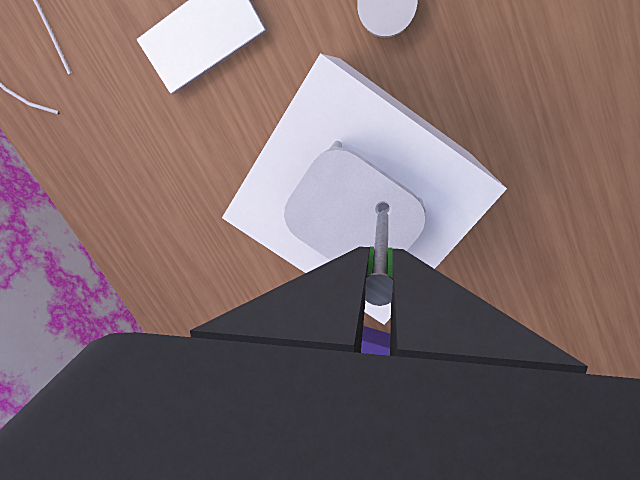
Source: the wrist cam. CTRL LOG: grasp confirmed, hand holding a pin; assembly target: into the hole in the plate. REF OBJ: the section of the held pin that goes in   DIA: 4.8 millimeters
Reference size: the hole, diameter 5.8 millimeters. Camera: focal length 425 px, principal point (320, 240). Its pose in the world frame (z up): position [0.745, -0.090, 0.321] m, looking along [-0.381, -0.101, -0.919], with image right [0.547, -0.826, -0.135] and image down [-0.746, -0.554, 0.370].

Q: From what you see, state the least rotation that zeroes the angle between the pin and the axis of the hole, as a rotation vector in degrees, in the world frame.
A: [0, 2, 0]
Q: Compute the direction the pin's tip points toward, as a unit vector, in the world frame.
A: [0.04, 0.01, -1.00]
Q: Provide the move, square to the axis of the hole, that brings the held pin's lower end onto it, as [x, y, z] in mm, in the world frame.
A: [-4.4, -3.5, 0.0]
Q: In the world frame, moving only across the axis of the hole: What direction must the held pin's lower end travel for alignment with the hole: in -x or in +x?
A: -x
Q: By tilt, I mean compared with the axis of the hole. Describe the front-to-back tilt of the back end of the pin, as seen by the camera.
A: Leaning away from the camera
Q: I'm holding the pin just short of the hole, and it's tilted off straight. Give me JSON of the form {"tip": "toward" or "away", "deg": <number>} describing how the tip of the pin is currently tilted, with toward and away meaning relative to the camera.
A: {"tip": "toward", "deg": 2}
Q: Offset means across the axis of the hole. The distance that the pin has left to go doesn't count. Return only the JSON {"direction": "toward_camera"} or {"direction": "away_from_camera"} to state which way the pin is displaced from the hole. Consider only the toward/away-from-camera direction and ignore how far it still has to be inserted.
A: {"direction": "toward_camera"}
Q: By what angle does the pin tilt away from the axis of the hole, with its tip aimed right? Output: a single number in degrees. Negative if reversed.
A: +1
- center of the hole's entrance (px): (383, 209)
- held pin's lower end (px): (383, 211)
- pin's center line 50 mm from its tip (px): (380, 263)
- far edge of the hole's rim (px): (383, 214)
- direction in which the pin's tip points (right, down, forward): [0.15, -0.40, 0.90]
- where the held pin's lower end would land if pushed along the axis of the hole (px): (383, 197)
